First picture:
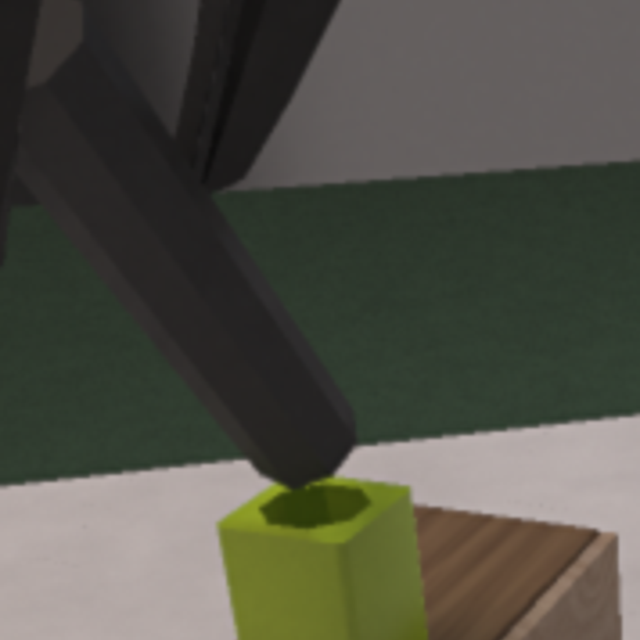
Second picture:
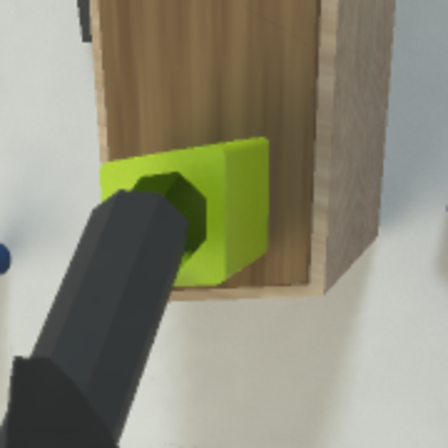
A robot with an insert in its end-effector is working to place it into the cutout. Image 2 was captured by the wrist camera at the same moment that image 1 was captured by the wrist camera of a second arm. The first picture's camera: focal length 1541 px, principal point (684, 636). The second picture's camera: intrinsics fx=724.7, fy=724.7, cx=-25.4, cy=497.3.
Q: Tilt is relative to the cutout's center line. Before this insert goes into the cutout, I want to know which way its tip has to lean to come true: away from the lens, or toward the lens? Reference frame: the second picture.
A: Away from the lens
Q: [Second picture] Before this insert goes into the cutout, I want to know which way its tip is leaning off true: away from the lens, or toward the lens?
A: Toward the lens
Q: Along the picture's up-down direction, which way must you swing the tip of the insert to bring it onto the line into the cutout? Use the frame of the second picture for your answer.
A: Downward
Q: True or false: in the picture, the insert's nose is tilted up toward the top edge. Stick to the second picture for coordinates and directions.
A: True
